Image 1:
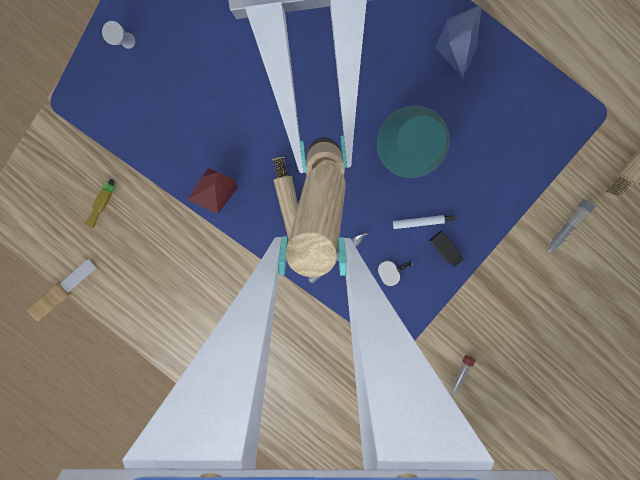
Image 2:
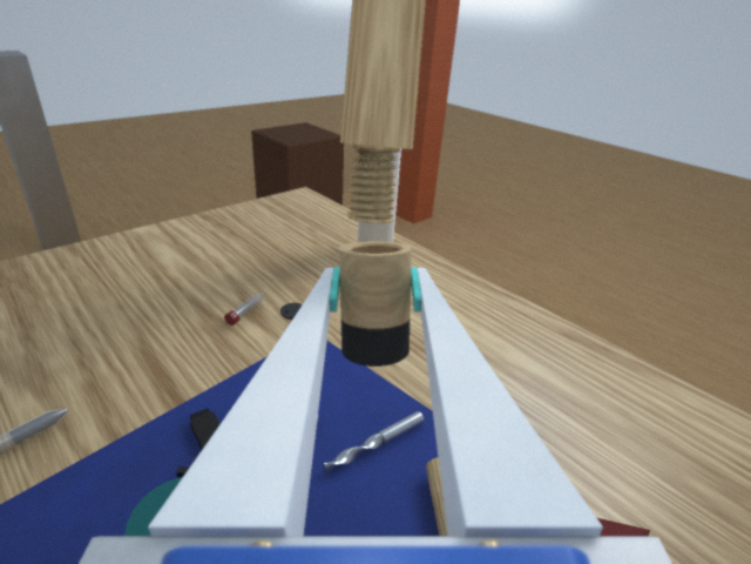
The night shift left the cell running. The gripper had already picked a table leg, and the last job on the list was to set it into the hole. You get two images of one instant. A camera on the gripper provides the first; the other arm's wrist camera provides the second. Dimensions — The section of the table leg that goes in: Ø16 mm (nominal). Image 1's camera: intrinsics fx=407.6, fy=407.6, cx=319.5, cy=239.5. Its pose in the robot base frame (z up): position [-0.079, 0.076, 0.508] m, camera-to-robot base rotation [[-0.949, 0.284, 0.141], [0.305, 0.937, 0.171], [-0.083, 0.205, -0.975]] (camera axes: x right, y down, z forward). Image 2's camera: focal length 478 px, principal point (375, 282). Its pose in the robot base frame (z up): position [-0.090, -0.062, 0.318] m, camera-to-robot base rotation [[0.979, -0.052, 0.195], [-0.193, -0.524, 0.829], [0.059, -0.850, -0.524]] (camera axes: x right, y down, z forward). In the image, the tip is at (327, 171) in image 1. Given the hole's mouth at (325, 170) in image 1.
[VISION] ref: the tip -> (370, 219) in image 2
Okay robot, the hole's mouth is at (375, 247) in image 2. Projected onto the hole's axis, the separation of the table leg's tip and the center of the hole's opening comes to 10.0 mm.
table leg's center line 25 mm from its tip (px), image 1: (325, 185)
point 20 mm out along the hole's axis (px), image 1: (325, 181)
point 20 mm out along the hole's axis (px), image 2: (375, 188)
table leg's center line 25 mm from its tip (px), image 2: (376, 141)
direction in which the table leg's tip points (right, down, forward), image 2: [-0.09, 0.96, 0.28]
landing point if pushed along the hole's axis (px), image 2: (370, 249)
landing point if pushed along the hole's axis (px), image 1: (327, 166)
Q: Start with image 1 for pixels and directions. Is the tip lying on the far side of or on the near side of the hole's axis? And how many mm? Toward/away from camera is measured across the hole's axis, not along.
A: near side, 3 mm
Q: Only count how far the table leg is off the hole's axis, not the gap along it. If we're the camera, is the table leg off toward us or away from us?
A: toward us
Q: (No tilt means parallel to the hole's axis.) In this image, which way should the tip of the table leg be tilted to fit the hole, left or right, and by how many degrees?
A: Left, 5 degrees
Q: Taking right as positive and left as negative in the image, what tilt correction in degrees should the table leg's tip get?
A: -5°
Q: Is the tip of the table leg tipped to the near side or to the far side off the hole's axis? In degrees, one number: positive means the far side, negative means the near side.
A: 1
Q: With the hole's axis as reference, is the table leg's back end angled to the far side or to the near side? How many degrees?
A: near side, 1 degree
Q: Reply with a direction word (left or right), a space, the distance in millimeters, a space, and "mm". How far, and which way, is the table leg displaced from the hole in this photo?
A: right 2 mm
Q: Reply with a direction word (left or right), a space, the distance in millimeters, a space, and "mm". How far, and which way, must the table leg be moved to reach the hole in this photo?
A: left 2 mm
